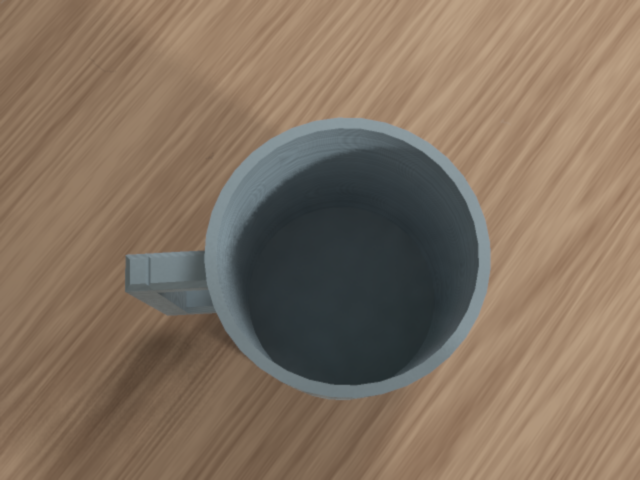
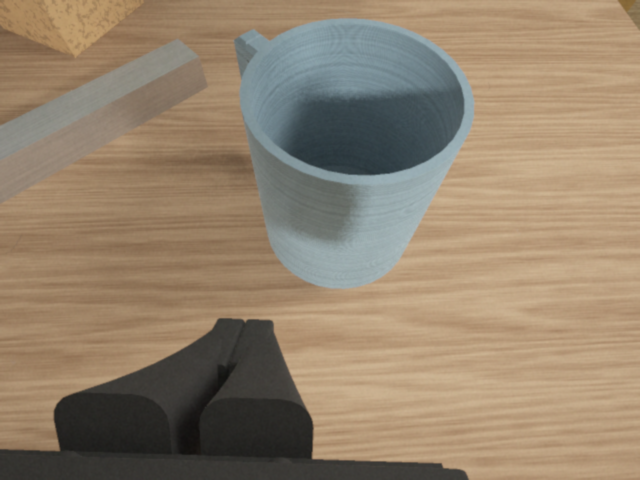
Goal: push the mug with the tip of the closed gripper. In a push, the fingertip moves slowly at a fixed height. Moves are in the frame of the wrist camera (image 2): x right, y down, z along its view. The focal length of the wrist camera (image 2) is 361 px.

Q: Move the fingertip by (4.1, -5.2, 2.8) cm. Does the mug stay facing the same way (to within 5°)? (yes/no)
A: no
